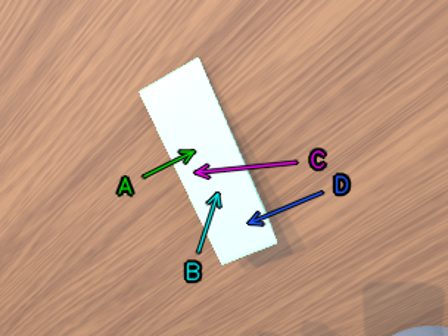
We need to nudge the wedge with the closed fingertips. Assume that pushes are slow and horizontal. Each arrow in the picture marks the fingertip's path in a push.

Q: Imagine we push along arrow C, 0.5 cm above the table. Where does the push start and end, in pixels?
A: From (296, 162) to (196, 172)

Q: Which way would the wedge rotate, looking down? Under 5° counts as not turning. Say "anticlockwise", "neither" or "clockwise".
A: anticlockwise
